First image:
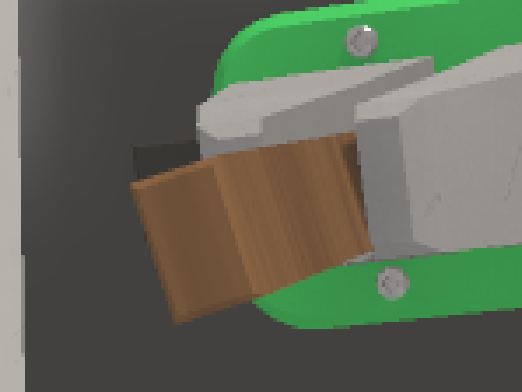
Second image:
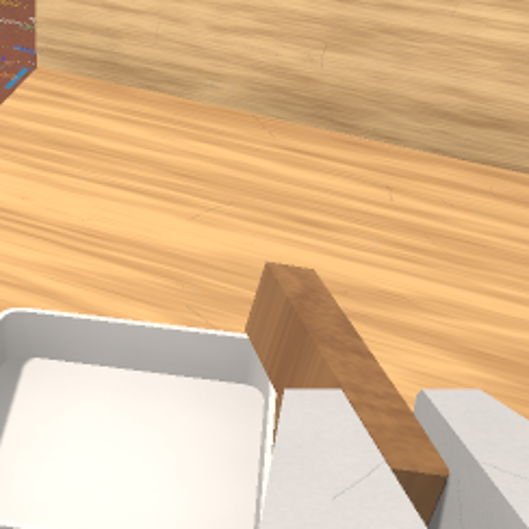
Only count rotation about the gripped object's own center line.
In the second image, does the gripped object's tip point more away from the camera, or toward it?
Away
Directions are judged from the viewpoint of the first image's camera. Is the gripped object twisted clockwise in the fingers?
No
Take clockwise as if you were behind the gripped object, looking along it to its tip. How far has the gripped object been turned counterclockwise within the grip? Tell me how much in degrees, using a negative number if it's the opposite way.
-11
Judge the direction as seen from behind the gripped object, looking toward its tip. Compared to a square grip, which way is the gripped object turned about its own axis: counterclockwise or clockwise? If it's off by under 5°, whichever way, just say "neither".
Clockwise
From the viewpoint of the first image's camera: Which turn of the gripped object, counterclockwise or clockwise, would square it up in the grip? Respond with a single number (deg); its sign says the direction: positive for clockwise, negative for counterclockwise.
11
